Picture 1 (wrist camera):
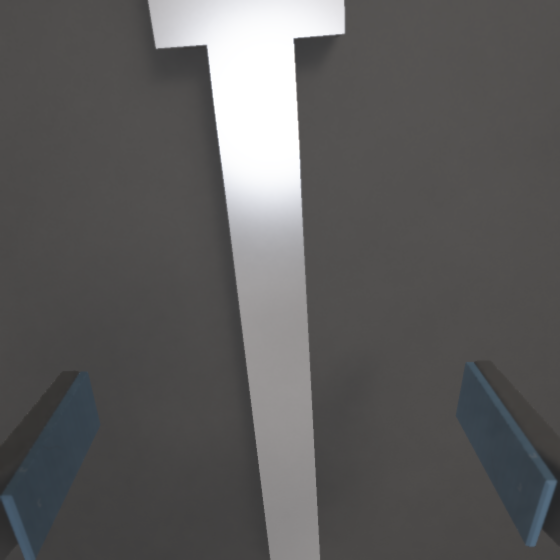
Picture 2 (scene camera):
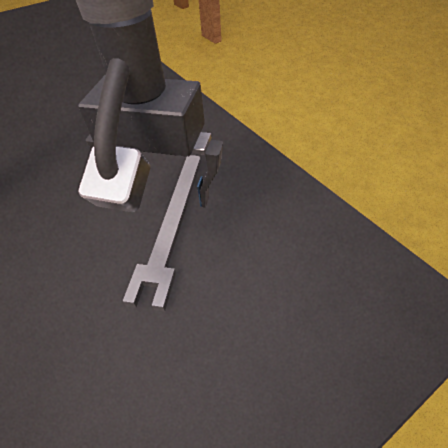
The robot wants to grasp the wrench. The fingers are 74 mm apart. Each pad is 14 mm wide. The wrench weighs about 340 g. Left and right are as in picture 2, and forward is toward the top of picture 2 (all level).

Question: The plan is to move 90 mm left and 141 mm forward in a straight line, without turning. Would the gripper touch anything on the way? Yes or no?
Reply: No
